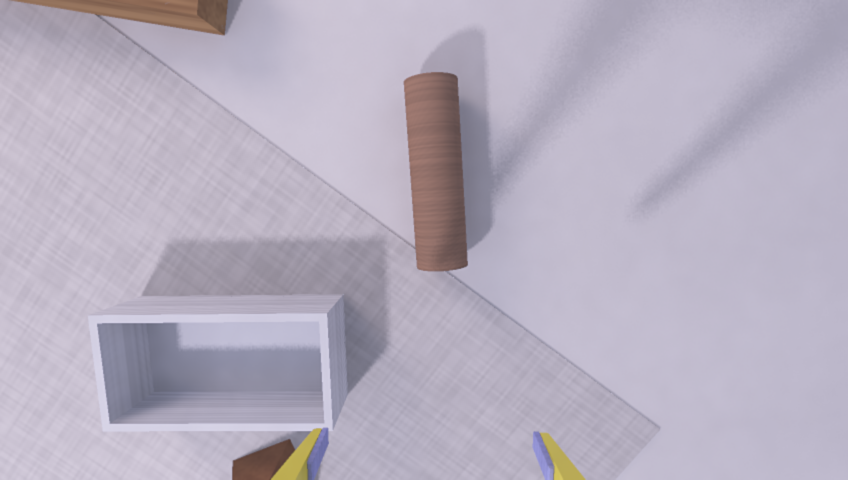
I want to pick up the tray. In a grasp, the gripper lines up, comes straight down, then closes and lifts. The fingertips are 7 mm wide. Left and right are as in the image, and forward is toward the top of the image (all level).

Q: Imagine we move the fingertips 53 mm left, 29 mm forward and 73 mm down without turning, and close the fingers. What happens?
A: A finger hits the tray on the way in.

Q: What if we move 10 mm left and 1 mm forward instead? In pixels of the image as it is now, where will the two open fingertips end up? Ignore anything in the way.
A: (301, 431) and (504, 435)

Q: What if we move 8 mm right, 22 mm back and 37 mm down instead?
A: (368, 429) and (527, 432)

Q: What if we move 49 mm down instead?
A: (355, 372) and (506, 375)

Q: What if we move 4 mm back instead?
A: (329, 446) and (532, 450)
